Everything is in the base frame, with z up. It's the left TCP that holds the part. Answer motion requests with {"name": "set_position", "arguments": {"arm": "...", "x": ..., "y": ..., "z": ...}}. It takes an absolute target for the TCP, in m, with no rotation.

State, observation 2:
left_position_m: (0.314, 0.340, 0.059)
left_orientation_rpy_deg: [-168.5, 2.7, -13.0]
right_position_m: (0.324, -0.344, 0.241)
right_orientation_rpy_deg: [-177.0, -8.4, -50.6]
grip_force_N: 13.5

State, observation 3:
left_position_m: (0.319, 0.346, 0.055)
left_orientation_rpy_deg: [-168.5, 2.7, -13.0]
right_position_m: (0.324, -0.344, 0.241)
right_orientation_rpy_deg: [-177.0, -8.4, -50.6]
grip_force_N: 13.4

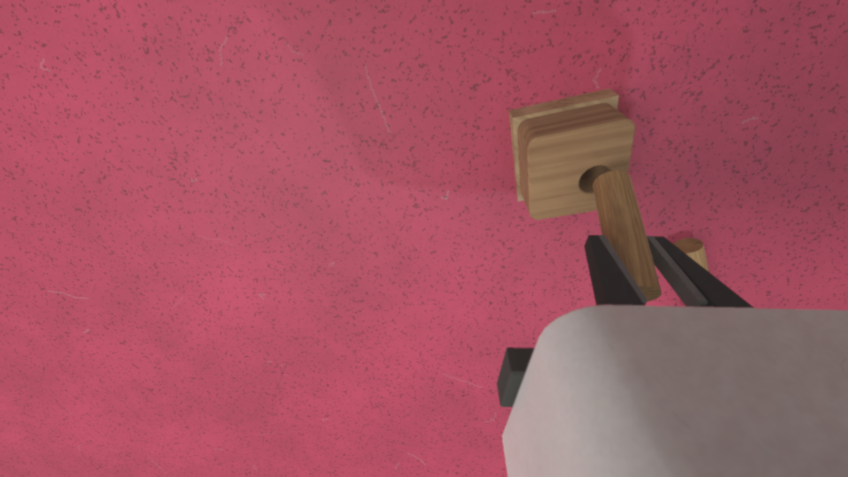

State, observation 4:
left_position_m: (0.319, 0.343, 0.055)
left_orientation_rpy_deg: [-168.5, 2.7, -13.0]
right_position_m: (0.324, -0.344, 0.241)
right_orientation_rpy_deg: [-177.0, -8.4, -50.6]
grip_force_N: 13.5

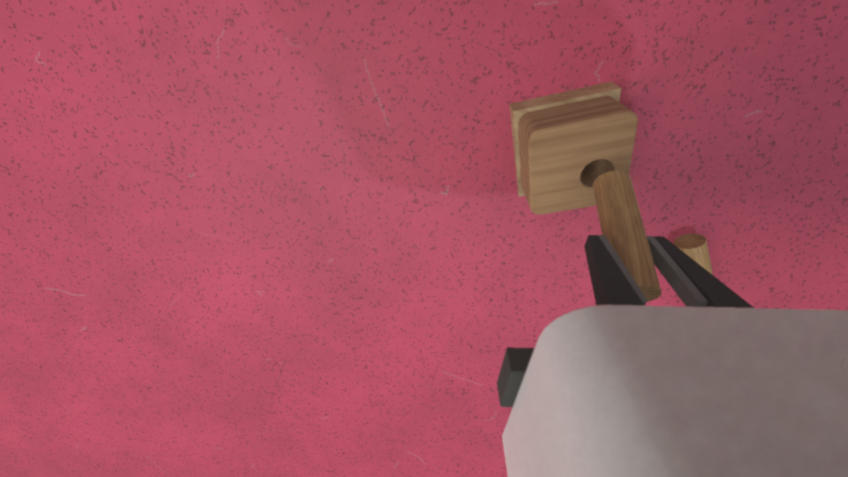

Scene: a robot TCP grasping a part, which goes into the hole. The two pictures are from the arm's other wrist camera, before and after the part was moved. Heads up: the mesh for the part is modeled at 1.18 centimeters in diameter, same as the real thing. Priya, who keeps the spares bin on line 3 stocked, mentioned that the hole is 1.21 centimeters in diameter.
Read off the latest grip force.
13.5 N
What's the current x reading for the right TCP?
0.324 m
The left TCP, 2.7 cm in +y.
{"name": "set_position", "arguments": {"arm": "left", "x": 0.319, "y": 0.370, "z": 0.055}}
